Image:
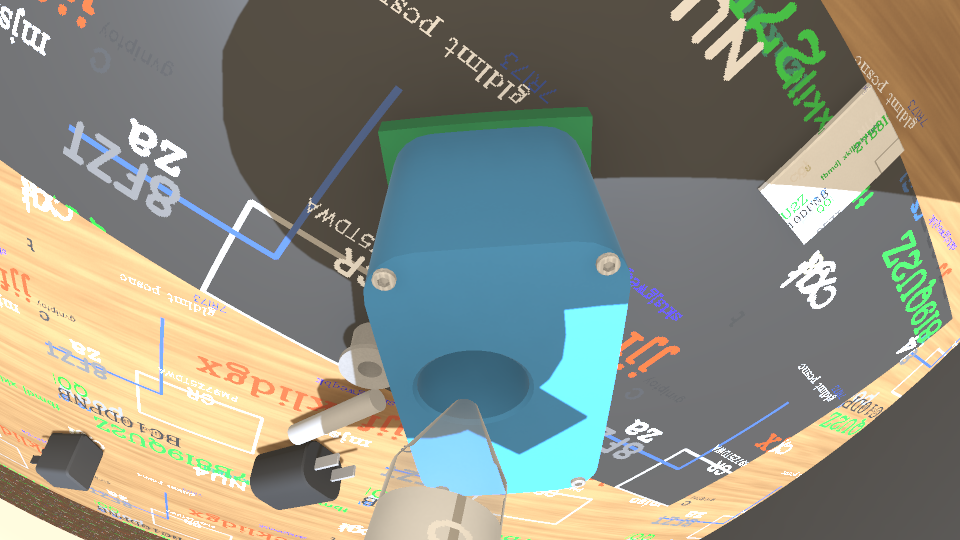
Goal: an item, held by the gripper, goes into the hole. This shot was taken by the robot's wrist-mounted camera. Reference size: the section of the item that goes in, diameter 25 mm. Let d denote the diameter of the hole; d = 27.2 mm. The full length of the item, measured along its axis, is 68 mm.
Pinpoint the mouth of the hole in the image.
[473, 390]
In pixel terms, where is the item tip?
[465, 408]
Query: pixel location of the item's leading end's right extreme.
[478, 409]
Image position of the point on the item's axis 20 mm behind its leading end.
[450, 472]
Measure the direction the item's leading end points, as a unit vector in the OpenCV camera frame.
[0.14, -0.49, 0.86]
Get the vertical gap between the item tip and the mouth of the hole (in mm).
4 mm
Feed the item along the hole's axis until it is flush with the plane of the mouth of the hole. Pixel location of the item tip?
[465, 396]
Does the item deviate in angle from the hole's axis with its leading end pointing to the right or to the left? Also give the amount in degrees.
Right, 10°
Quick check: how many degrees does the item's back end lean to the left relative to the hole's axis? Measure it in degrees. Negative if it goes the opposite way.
10
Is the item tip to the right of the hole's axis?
No
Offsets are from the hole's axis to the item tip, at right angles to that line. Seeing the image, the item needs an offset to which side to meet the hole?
The right
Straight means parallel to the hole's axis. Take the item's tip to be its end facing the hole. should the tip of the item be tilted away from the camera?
no
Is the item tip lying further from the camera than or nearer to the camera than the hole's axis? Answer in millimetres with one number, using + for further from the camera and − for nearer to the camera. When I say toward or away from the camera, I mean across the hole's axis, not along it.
2
